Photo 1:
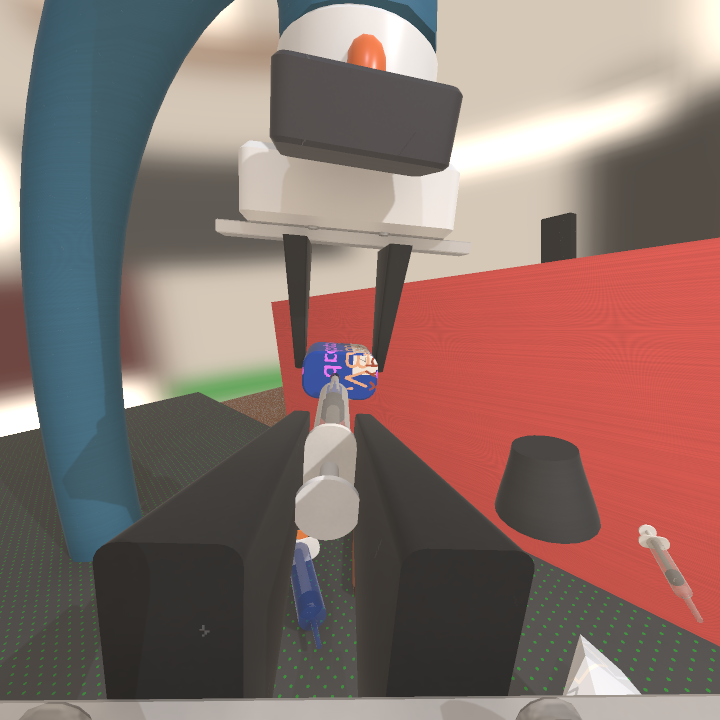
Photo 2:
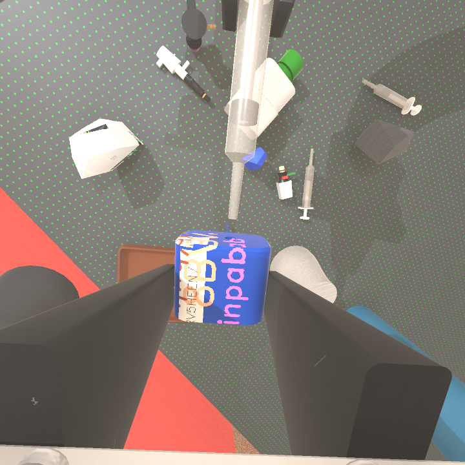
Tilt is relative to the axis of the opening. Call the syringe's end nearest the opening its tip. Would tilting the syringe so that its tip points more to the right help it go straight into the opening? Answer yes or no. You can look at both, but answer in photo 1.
no
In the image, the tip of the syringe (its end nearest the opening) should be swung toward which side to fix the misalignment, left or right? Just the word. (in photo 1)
left
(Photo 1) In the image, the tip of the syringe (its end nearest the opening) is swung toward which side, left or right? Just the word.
right
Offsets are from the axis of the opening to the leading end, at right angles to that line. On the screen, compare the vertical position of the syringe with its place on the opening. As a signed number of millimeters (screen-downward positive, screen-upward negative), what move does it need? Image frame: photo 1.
+1 mm
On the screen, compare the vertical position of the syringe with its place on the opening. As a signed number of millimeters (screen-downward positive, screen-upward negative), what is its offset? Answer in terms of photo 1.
-1 mm
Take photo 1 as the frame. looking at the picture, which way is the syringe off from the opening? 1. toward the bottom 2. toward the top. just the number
2
